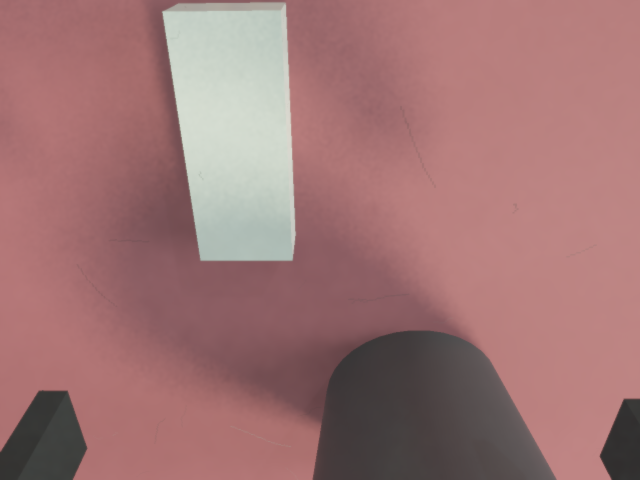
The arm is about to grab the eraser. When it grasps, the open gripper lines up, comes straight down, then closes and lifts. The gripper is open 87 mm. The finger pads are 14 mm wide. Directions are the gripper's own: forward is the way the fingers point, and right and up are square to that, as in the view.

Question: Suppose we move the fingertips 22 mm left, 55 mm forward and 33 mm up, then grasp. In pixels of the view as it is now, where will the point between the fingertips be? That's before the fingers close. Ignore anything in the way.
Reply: (243, 118)

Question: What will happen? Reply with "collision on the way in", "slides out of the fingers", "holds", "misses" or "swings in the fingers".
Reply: holds

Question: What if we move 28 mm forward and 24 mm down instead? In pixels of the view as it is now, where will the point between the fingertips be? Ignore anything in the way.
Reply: (337, 393)

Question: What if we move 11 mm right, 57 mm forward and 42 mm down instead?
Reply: (372, 363)

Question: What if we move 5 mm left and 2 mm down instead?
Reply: (309, 429)
